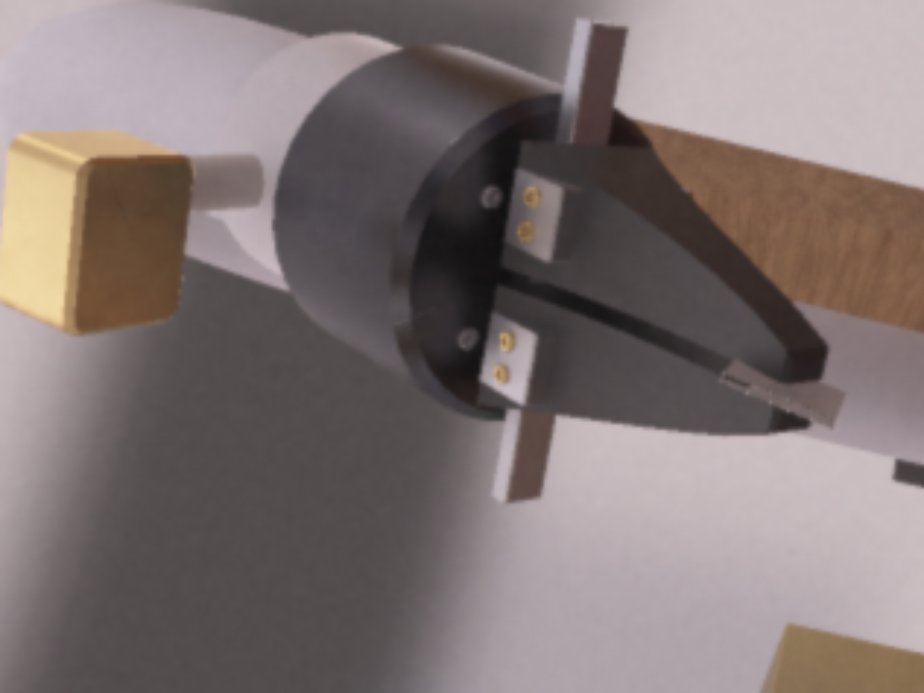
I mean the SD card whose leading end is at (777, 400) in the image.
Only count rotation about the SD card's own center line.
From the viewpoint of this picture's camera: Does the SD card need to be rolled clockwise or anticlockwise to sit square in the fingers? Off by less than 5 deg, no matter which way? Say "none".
Anticlockwise
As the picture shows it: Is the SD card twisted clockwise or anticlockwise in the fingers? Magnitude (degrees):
Clockwise, 9 deg
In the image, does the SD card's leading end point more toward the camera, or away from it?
Toward
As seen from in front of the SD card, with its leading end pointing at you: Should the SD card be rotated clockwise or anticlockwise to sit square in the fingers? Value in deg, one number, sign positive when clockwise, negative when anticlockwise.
-9
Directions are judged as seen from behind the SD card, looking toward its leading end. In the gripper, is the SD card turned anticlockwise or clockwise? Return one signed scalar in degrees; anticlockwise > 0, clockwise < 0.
9
